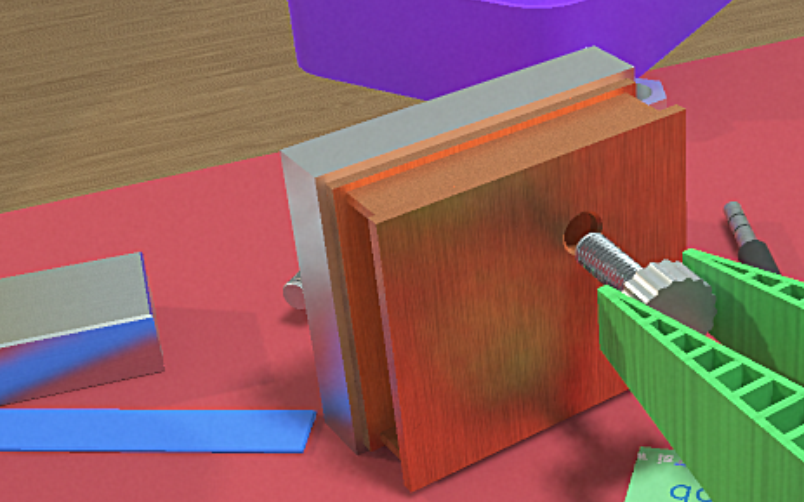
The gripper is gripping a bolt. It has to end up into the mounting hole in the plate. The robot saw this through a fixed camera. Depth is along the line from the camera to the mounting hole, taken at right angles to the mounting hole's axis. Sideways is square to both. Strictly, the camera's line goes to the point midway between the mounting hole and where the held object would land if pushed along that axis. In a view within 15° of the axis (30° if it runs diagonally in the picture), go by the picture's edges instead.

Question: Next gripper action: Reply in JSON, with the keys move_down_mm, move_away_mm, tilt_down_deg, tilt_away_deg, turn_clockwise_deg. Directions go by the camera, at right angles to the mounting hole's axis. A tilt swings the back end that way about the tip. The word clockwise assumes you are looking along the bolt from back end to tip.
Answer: {"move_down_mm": -2.3, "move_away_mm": -2.0, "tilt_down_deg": -4, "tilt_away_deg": 4, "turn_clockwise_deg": 0}
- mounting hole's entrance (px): (583, 233)
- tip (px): (590, 248)
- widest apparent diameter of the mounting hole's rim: 41 px
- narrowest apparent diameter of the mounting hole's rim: 29 px
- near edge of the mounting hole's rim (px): (570, 224)
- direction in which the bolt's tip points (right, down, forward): [-0.52, -0.44, 0.73]
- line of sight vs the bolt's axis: 42°
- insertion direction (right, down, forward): [-0.60, -0.41, 0.69]
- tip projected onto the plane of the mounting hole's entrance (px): (582, 243)
